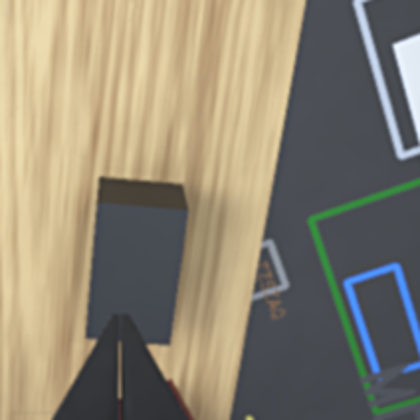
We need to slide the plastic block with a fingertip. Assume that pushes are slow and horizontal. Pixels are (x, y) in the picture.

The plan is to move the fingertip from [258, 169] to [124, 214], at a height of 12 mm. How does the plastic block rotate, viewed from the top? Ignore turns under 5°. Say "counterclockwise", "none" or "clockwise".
counterclockwise
